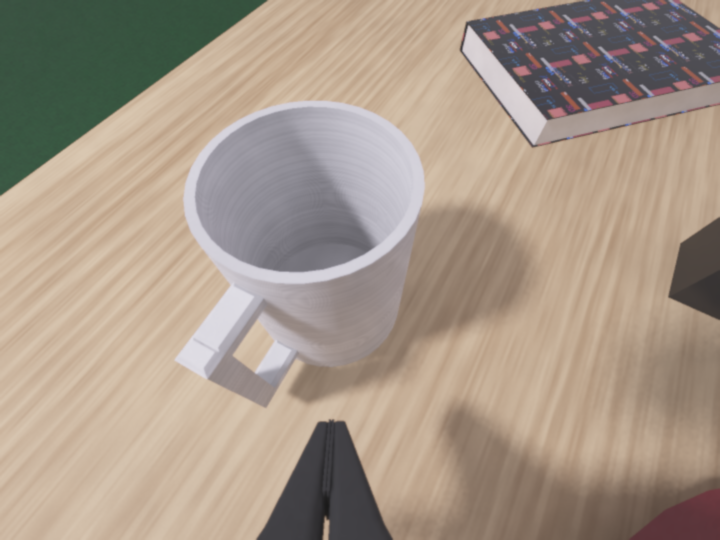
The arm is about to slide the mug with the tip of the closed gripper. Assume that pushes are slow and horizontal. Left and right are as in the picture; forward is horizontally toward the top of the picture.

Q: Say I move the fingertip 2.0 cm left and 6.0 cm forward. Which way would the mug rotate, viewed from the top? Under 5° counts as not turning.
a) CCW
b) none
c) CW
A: c
